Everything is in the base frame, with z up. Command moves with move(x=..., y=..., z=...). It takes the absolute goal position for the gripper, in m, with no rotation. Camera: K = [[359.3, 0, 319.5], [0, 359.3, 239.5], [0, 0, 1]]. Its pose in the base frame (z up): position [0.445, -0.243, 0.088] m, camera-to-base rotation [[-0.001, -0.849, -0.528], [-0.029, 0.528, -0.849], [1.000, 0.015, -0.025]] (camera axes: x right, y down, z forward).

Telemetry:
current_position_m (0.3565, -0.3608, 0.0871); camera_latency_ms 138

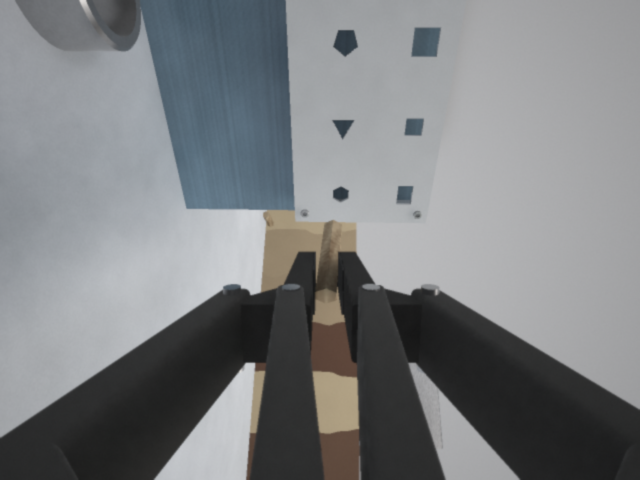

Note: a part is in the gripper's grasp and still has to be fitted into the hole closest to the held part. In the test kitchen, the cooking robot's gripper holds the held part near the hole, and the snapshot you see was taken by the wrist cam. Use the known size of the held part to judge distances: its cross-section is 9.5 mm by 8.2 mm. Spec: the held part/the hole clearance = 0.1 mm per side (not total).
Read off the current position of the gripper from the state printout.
(0.3565, -0.3608, 0.0871)
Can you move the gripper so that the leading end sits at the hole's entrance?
move(x=0.3606, y=-0.3889, z=0.0912)
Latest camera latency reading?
138 ms
